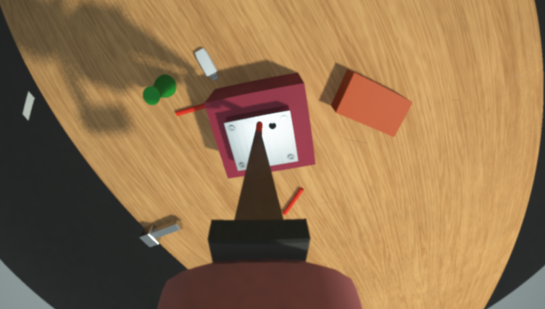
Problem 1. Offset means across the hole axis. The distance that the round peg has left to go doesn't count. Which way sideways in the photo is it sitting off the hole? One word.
left
